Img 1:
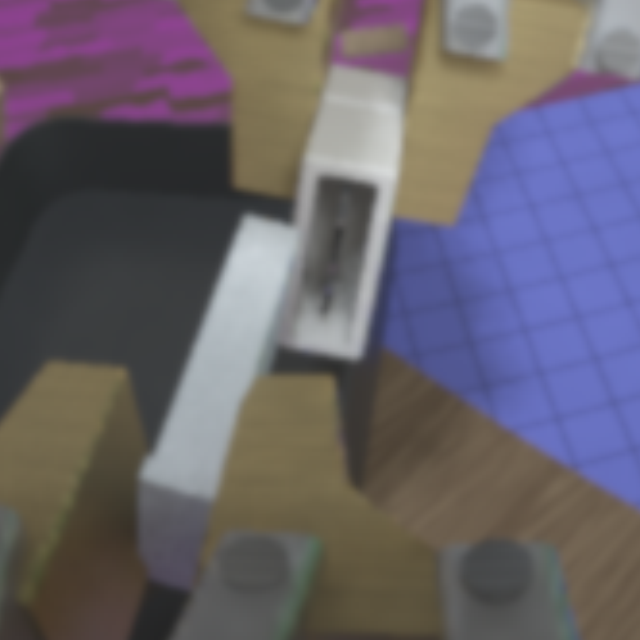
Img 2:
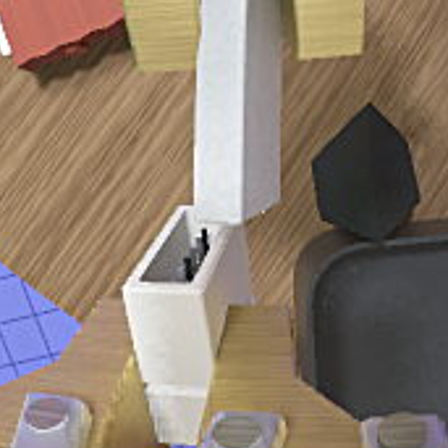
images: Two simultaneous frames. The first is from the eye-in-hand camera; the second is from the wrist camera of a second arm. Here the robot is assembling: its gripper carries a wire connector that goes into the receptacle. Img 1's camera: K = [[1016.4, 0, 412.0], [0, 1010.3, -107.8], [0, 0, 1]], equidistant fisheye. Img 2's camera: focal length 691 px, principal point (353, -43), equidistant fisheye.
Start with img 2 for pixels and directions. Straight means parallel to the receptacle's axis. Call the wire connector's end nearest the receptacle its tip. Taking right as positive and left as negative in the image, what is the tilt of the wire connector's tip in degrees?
-7.7°

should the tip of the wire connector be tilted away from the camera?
yes

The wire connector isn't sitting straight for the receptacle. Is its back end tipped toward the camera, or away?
Away

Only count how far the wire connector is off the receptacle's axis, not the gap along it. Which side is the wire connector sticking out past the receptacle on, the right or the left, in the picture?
right

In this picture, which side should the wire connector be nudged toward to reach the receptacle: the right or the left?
It should be nudged toward the left.
